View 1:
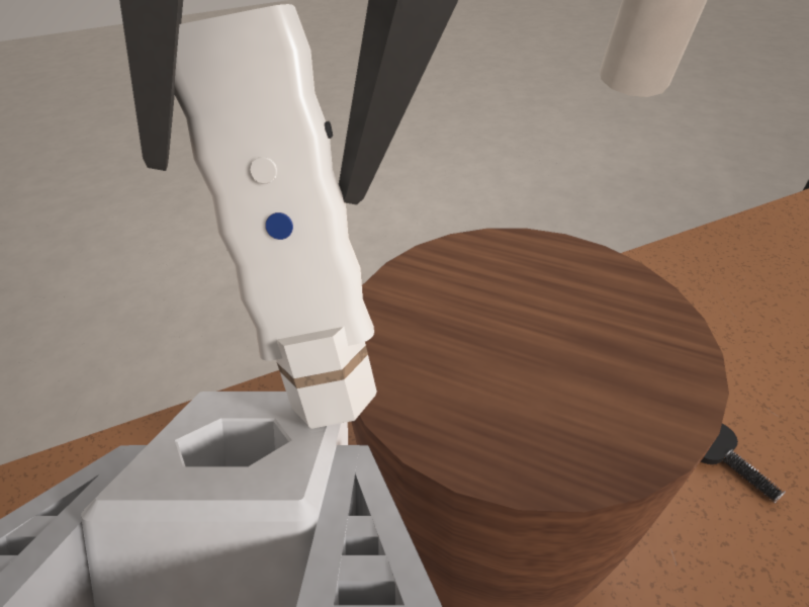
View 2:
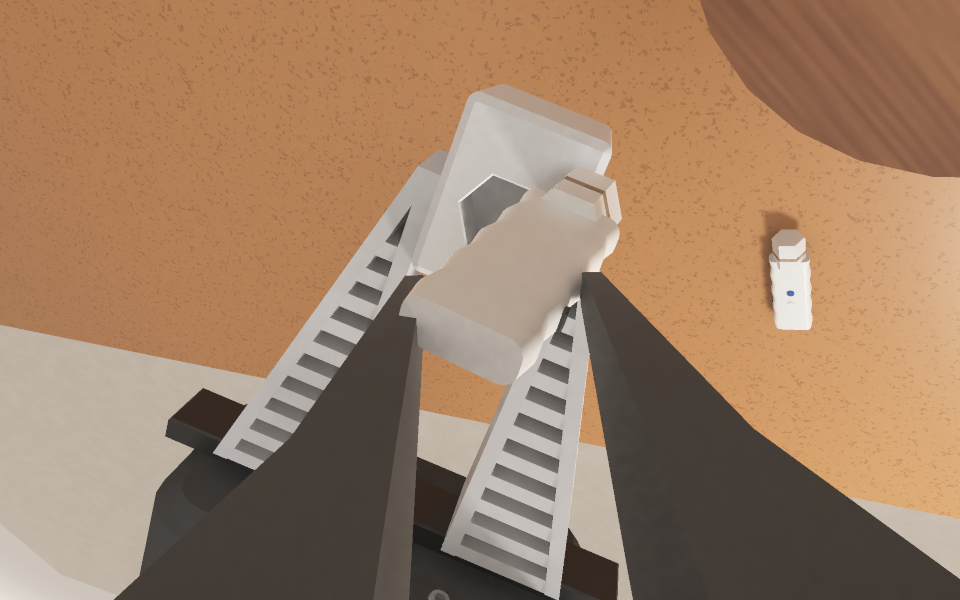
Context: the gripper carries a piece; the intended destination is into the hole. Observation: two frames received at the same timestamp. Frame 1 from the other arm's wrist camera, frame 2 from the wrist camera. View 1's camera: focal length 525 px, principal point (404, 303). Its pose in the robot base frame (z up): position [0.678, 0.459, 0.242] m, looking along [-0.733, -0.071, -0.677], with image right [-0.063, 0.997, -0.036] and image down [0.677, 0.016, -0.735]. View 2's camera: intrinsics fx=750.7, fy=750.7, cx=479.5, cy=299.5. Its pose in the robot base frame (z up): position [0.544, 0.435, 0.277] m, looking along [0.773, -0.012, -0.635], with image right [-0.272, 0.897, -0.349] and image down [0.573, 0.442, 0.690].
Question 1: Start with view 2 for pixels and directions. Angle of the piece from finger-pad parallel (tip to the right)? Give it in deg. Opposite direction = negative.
24

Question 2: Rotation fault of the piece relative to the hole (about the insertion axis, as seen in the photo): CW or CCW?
CCW

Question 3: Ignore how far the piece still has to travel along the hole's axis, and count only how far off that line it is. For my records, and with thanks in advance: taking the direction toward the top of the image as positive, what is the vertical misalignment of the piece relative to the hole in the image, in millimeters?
+4 mm

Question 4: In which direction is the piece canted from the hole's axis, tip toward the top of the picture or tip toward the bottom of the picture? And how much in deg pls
7° up
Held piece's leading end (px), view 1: (334, 403)
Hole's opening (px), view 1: (233, 440)
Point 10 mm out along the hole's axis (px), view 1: (228, 372)
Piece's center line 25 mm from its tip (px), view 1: (292, 252)
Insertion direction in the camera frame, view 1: [0.00, 0.98, 0.22]
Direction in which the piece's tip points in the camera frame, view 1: [0.18, 0.90, 0.40]
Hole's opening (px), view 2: (499, 218)
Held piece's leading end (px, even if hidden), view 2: (586, 202)
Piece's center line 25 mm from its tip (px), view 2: (539, 253)
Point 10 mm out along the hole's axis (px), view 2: (491, 231)
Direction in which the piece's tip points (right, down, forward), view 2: [0.39, -0.40, 0.83]
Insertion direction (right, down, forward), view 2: [0.17, -0.31, 0.94]
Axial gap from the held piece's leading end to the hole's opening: 2 mm
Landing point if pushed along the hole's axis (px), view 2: (587, 200)
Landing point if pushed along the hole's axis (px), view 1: (335, 413)

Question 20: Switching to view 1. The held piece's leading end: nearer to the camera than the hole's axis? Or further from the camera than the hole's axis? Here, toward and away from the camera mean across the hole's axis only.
Further

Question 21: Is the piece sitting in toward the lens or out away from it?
out
